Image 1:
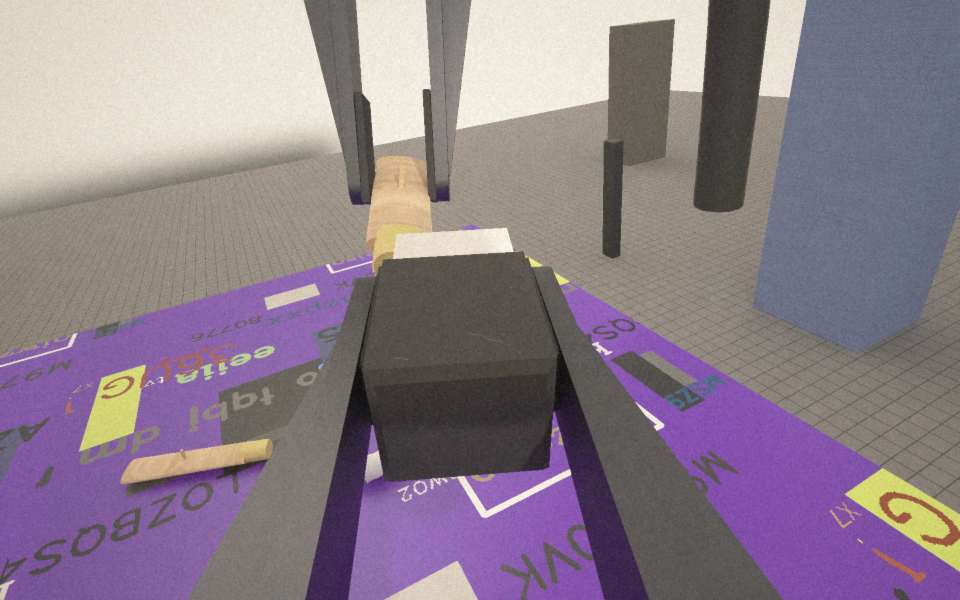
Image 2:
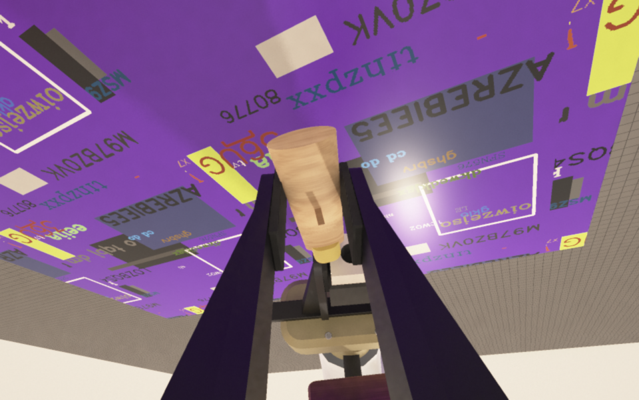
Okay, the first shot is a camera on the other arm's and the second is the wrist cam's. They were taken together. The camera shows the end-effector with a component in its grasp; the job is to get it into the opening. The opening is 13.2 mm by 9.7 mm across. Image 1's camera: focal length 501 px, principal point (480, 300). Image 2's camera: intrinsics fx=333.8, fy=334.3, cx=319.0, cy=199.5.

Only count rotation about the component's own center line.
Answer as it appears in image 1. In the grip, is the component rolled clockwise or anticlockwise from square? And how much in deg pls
clockwise, 8 deg

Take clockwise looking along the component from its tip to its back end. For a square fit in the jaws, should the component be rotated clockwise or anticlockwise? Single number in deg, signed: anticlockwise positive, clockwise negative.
8

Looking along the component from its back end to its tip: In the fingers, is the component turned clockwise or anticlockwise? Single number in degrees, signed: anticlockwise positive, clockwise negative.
8

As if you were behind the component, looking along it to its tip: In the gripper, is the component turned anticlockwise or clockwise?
anticlockwise
